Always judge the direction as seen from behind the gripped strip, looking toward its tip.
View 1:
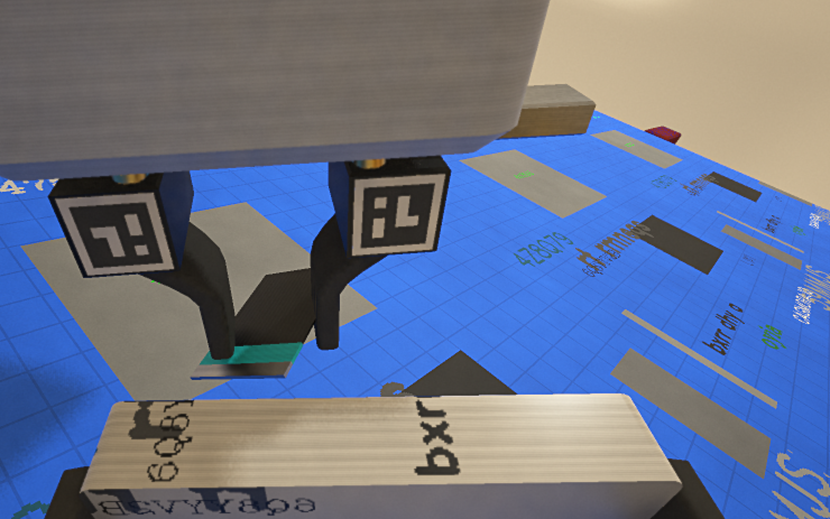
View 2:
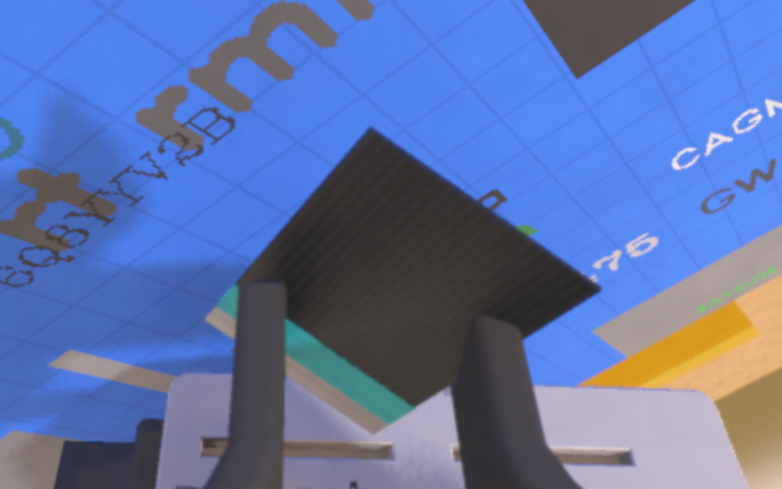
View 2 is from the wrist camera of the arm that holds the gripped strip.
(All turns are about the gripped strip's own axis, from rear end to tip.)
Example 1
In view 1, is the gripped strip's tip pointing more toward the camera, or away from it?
Toward
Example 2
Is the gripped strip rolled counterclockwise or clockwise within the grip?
Clockwise
